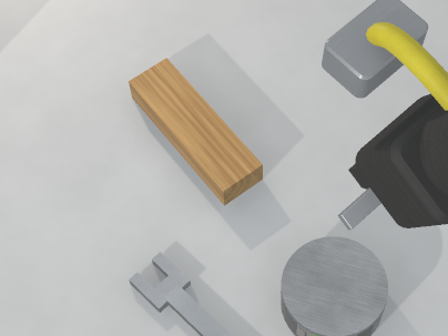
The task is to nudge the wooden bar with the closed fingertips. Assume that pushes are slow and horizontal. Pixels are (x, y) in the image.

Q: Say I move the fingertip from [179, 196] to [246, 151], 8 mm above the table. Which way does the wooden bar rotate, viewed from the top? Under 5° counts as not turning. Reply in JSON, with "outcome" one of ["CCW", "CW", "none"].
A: {"outcome": "CCW"}
